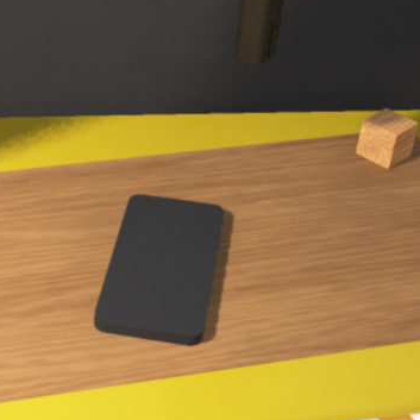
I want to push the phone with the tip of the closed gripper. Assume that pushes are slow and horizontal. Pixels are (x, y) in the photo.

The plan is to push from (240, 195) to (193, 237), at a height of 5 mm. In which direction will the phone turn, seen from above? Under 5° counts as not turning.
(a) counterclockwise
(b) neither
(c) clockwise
b
